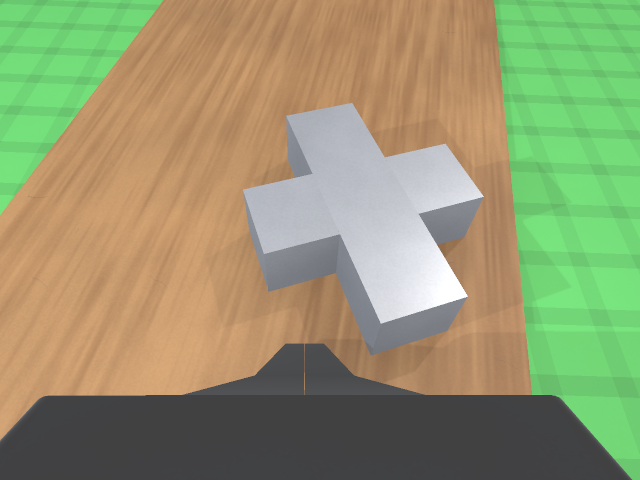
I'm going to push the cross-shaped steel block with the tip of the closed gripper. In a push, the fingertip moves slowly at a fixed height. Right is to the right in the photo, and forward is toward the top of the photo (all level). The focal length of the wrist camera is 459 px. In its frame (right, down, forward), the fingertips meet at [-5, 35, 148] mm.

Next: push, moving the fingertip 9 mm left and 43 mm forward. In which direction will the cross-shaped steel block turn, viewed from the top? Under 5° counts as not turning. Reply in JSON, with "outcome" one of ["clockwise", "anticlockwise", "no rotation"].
{"outcome": "clockwise"}

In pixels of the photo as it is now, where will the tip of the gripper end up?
[283, 241]

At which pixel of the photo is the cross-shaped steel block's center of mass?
[360, 214]

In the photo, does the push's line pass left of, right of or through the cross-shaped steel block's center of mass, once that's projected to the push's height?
Left of it

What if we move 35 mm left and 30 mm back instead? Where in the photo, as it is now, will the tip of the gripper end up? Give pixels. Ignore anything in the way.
[177, 446]

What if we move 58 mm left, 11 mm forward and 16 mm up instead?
[114, 290]

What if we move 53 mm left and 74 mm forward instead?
[181, 176]
